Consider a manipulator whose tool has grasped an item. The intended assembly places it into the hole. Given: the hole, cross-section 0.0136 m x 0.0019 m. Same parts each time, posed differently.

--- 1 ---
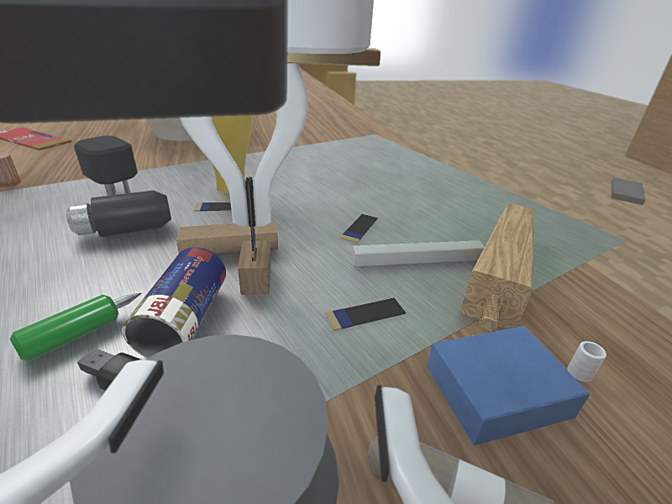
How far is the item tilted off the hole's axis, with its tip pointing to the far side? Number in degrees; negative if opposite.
0
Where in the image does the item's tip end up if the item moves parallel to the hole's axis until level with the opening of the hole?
(254, 253)

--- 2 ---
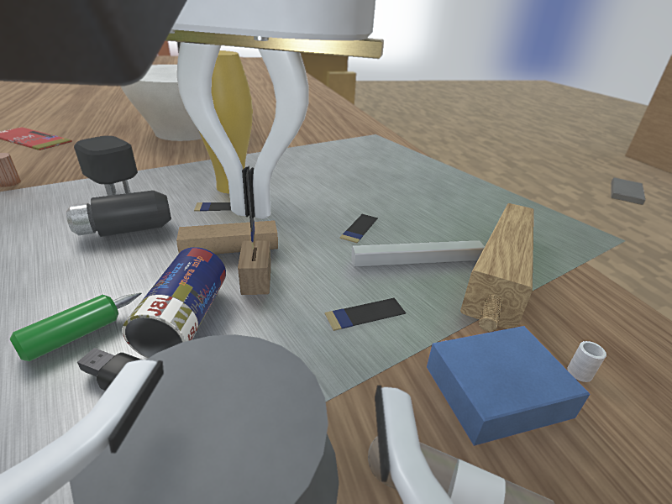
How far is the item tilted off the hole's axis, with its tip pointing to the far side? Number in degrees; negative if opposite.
0
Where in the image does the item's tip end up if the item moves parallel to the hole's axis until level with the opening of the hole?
(254, 253)

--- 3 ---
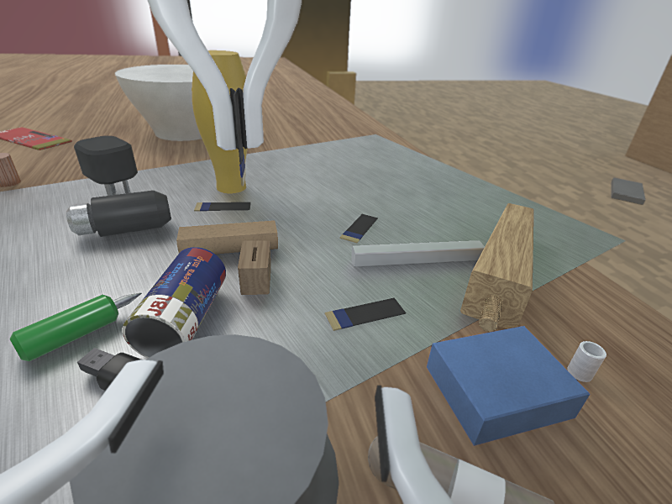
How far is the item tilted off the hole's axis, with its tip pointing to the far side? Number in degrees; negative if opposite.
0
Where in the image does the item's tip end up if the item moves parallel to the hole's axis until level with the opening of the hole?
(250, 255)

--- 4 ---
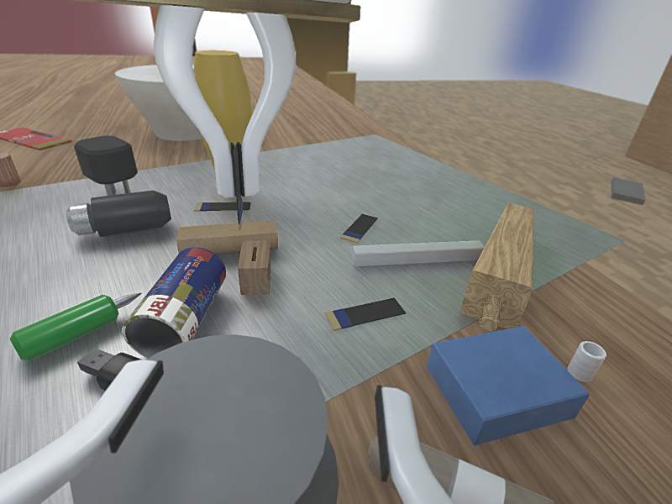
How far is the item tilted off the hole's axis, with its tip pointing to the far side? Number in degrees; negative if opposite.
4
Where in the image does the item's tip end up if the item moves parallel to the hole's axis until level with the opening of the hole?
(244, 254)

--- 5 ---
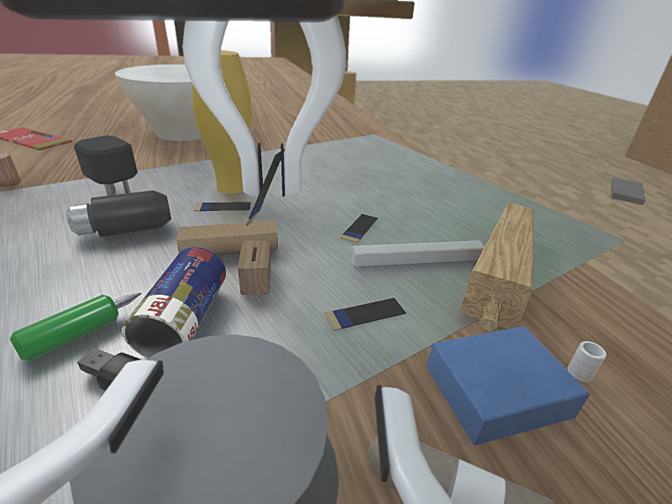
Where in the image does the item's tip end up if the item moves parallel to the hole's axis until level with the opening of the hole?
(254, 254)

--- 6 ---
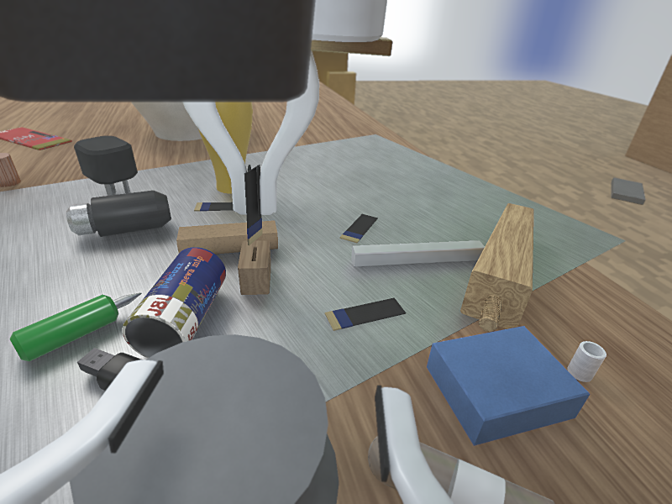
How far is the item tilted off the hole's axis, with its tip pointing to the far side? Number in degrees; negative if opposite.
2
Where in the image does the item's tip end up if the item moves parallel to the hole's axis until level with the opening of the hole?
(256, 251)

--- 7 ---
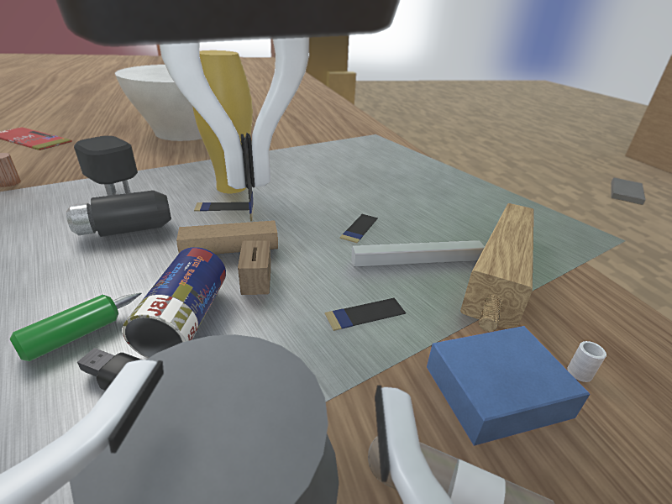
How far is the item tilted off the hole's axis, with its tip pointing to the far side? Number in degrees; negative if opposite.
0
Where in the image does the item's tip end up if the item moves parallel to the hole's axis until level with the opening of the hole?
(255, 253)

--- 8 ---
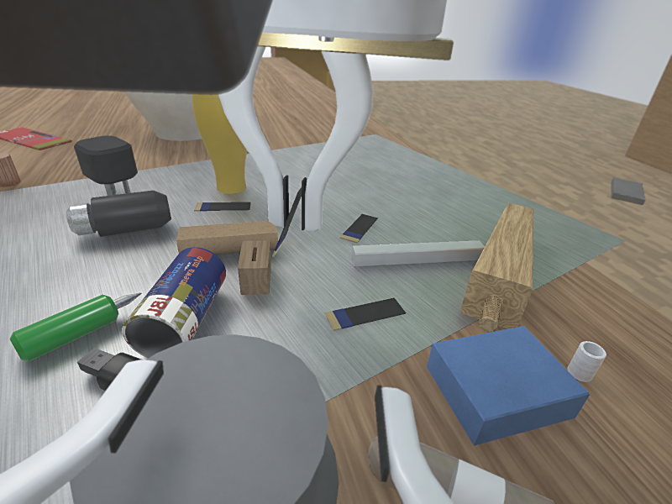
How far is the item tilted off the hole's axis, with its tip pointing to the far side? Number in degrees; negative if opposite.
11
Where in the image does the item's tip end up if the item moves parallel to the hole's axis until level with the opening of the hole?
(278, 264)
